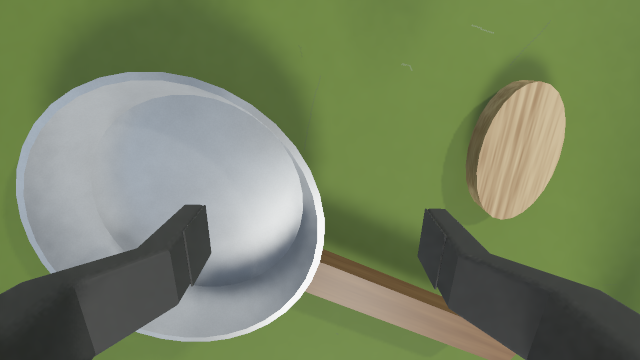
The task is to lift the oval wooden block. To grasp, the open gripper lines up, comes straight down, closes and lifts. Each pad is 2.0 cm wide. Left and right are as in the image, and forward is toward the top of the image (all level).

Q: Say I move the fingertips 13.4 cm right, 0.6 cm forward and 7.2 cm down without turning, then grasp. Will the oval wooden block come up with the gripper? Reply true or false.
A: false

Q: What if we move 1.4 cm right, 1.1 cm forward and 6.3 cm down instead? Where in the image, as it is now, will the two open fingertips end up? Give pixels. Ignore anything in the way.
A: (271, 151) and (412, 154)

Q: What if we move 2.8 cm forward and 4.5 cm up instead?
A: (110, 220) and (511, 226)
